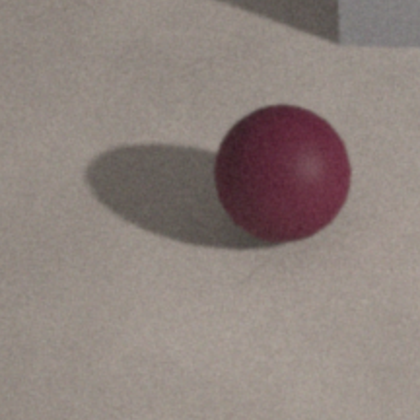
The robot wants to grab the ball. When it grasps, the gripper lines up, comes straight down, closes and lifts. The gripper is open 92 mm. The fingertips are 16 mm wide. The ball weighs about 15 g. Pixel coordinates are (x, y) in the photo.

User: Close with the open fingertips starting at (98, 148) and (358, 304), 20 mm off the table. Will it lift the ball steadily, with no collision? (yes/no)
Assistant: no
